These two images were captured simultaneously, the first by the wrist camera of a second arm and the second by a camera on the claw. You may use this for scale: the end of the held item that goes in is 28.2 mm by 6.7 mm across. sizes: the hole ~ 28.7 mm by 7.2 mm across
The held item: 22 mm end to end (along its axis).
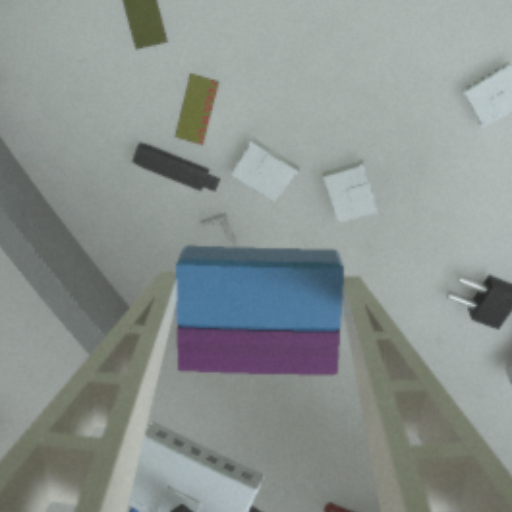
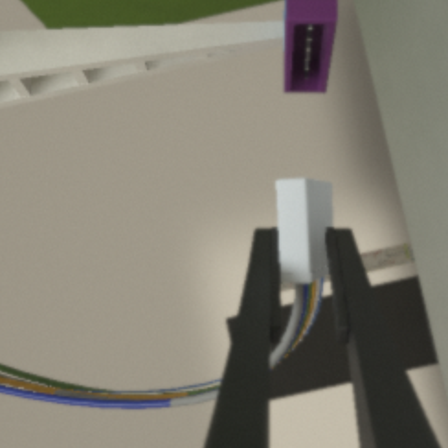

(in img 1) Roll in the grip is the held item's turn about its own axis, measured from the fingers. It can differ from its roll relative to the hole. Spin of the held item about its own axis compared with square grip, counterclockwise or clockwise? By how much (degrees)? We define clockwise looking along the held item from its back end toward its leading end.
Counterclockwise, 16°
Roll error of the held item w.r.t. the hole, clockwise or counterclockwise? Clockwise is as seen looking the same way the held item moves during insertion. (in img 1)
Counterclockwise
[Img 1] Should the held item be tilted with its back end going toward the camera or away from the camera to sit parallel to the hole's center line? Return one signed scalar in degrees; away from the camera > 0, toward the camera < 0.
-4
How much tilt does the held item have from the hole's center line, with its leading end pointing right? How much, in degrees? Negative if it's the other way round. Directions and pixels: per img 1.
17
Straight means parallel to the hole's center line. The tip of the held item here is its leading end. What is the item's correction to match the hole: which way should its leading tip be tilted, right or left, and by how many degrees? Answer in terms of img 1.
Left, 17 degrees
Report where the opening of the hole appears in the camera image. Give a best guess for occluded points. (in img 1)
(257, 363)
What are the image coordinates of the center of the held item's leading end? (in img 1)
(203, 455)
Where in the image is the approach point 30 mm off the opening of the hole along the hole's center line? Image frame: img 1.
(255, 477)
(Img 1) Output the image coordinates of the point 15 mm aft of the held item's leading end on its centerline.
(185, 500)
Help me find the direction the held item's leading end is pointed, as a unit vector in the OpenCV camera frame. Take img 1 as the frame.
[0.33, -0.94, -0.13]
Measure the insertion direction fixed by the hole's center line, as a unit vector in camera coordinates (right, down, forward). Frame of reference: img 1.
[0.03, -1.00, -0.08]
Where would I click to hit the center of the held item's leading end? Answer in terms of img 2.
(306, 180)
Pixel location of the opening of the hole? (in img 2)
(308, 60)
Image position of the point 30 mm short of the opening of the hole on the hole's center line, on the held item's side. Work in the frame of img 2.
(308, 188)
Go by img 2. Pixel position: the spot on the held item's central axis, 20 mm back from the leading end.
(309, 268)
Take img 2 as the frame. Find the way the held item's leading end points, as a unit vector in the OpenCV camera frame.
[-0.05, -1.00, -0.04]
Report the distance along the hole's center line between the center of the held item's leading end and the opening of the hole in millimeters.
24 mm
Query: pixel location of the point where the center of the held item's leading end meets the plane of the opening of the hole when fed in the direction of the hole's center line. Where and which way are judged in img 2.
(305, 85)
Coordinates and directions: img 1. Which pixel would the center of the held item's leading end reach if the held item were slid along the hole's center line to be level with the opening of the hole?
(202, 361)
